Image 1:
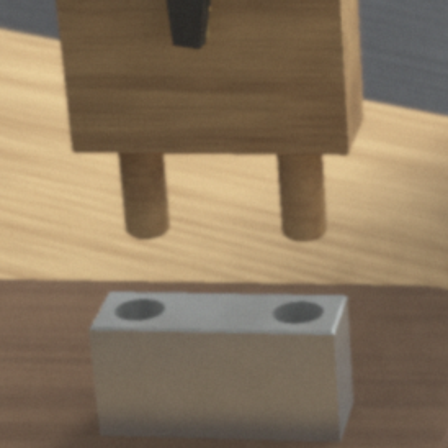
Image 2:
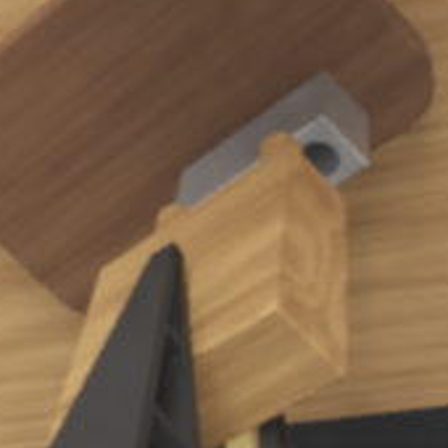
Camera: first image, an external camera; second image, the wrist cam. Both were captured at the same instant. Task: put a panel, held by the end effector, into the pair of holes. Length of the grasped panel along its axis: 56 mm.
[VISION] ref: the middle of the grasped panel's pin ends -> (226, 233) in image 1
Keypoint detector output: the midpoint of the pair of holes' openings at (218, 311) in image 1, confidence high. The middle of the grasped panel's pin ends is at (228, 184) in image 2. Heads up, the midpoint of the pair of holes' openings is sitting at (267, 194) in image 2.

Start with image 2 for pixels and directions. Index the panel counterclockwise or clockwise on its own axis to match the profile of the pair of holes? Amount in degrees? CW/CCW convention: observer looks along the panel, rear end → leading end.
1° counterclockwise
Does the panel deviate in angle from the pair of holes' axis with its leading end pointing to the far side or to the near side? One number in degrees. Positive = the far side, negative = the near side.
0
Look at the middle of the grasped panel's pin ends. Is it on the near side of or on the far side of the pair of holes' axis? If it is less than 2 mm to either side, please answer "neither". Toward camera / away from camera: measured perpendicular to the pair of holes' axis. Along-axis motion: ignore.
Near side
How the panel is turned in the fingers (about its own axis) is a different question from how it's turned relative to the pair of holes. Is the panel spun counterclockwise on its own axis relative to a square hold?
Yes
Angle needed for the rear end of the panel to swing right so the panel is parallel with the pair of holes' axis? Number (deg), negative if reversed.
0
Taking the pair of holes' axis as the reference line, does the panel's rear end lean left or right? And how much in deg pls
0°
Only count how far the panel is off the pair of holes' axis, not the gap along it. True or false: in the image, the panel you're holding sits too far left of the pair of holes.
True
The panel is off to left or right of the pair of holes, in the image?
Left
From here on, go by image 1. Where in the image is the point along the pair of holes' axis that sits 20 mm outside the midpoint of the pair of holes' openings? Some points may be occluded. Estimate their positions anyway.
(208, 187)
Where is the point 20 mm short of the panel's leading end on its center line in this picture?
(216, 108)
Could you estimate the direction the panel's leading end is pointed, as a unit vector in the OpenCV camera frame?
[0.08, 0.88, 0.47]
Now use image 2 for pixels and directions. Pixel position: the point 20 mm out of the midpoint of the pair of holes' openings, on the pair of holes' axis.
(259, 259)
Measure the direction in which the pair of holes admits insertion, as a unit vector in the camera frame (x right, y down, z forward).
[0.17, -0.41, 0.90]
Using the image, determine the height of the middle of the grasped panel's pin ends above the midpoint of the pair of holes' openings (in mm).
8.5
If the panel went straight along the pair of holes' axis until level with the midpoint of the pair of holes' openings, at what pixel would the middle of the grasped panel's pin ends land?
(232, 159)
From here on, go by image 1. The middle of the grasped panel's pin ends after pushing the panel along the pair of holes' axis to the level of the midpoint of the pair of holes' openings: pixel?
(230, 284)
